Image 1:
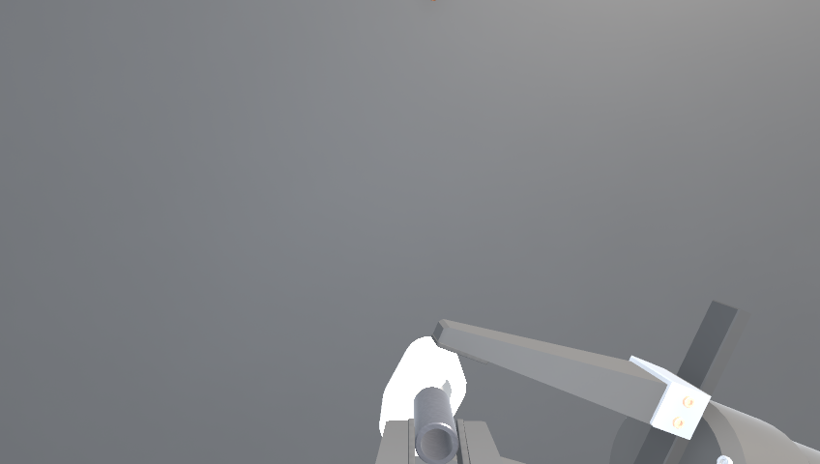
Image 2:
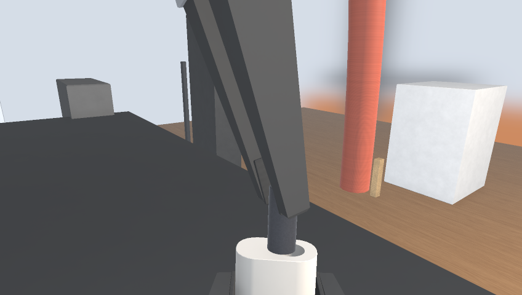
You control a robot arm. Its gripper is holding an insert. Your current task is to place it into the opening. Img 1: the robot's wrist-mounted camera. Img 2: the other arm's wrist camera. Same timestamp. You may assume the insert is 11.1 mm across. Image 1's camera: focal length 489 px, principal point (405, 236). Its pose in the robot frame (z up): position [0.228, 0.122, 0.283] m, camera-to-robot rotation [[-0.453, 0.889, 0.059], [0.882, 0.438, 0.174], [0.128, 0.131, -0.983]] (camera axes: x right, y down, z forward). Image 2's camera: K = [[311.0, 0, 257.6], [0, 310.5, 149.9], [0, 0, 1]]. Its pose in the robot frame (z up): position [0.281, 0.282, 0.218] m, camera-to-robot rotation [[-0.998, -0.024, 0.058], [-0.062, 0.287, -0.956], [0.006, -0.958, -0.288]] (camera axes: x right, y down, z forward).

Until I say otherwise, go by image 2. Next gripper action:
Move the insert 0.34 cm to the right and 0.16 cm further from the camera. Then push it straight in.

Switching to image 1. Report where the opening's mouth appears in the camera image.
(432, 390)

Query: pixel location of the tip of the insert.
(431, 404)

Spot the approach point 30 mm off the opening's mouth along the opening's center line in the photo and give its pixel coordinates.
(439, 437)

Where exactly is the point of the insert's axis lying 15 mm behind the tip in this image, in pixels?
(434, 427)

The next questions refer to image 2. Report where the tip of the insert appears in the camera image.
(281, 248)

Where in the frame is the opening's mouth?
(290, 249)

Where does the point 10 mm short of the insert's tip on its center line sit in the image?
(282, 223)

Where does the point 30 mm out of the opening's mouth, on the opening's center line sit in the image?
(293, 175)

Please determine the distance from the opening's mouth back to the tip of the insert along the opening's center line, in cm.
0.12

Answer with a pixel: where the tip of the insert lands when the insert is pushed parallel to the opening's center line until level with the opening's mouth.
(281, 250)

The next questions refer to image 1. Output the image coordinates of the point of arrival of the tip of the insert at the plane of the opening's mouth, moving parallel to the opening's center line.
(431, 403)

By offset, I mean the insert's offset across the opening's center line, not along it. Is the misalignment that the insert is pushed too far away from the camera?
Yes

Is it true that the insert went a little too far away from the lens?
Yes
